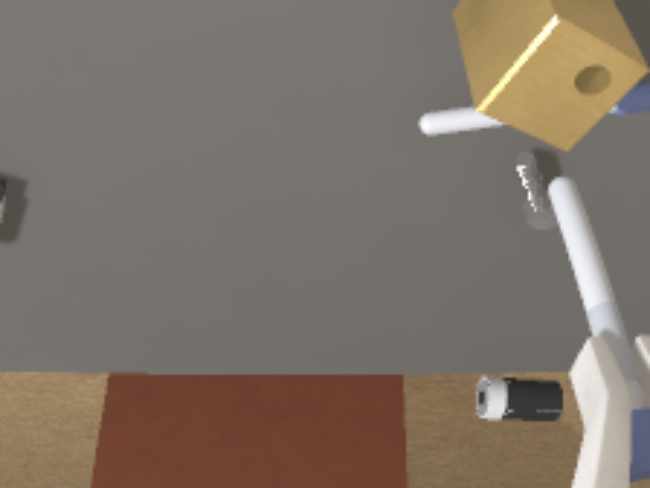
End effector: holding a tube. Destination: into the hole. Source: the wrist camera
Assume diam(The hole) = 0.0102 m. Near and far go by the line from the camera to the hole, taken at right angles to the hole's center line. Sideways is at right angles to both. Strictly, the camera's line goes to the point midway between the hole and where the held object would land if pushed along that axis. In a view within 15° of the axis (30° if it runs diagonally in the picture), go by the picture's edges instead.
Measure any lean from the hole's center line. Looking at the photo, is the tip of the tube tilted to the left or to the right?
To the left.
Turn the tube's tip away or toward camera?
away
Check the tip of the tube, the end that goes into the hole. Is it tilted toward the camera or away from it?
Toward the camera
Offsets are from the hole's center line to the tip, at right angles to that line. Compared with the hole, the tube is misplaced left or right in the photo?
Left
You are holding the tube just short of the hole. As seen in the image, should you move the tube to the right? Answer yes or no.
Yes
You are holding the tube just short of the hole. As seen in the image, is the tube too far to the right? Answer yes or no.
No
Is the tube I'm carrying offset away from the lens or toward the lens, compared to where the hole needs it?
It's offset away from the lens.
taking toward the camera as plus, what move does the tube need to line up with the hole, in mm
+25 mm
